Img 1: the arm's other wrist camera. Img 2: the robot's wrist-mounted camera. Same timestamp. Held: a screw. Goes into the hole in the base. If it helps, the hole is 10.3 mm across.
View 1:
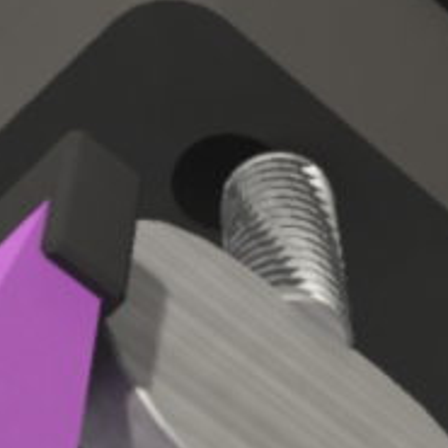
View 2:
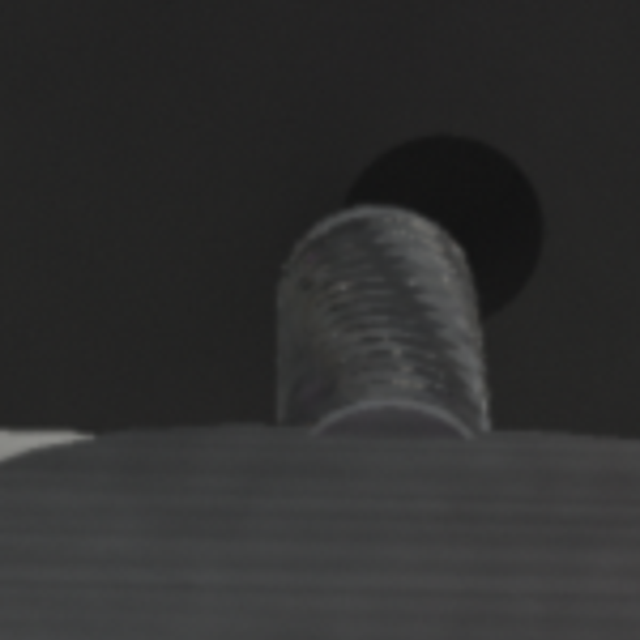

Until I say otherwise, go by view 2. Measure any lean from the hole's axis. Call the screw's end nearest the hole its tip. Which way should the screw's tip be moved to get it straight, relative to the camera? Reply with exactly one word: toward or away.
away
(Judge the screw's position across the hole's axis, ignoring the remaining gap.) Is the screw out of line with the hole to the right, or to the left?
left
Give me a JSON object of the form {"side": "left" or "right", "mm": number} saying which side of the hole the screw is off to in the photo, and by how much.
{"side": "left", "mm": 3.6}
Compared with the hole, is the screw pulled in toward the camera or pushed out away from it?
Pushed out
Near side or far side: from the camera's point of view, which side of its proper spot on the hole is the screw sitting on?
Far side
